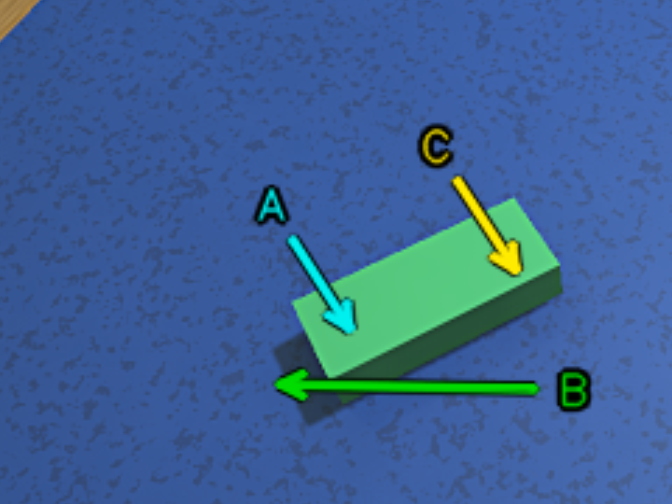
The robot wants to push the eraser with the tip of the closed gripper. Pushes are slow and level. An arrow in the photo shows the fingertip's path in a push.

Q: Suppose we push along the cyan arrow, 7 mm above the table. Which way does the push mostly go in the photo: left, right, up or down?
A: down

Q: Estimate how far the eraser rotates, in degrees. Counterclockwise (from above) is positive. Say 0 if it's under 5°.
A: 34
